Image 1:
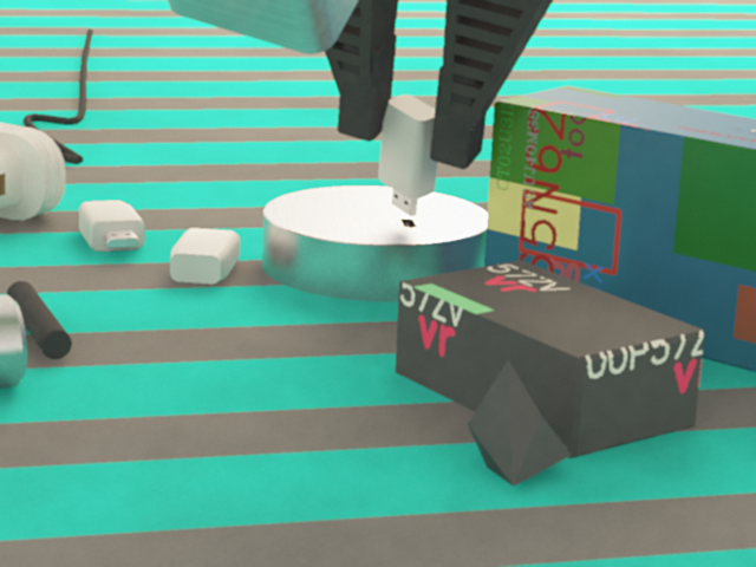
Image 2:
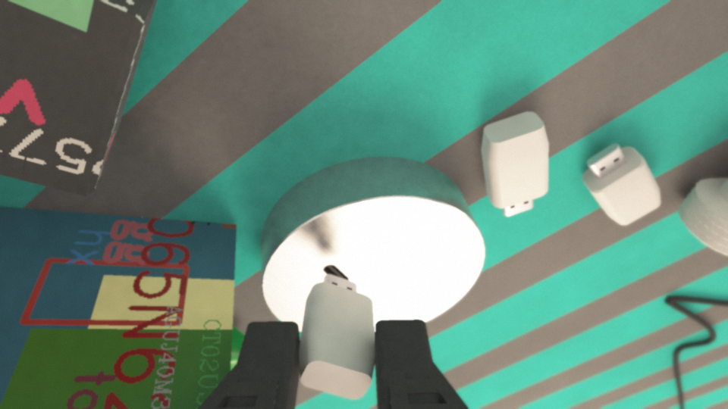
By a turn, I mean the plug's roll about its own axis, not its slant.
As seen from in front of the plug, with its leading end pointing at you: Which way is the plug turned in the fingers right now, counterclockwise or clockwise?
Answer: Counterclockwise
